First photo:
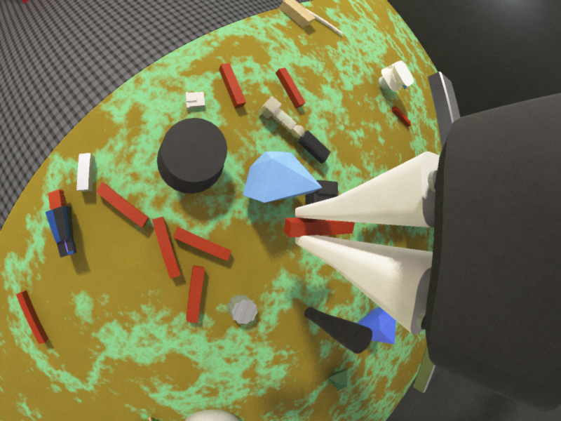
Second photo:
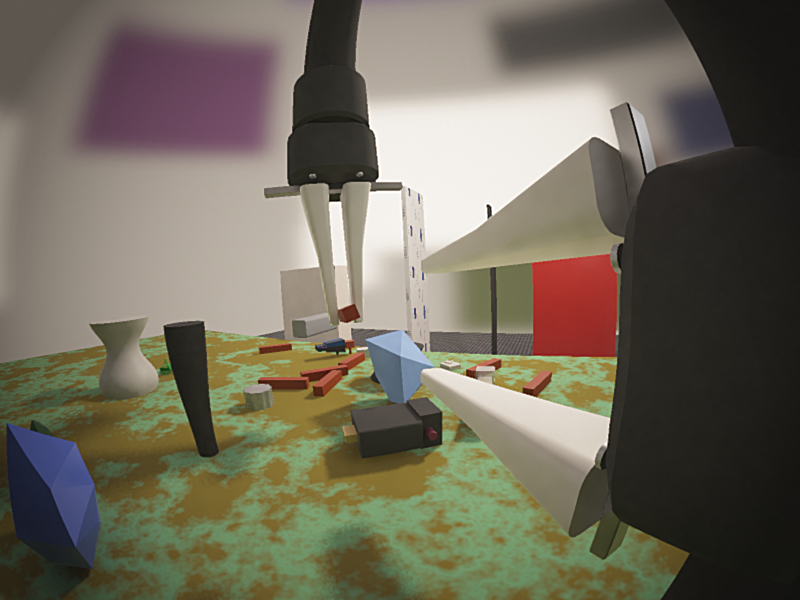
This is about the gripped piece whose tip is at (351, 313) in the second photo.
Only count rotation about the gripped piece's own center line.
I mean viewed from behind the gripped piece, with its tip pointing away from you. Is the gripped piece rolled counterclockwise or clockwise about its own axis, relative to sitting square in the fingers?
clockwise

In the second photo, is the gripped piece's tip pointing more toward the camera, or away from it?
toward

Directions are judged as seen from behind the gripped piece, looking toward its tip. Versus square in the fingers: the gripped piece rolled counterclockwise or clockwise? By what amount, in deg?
clockwise, 17°

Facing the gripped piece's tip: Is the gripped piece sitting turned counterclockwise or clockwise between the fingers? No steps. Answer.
counterclockwise
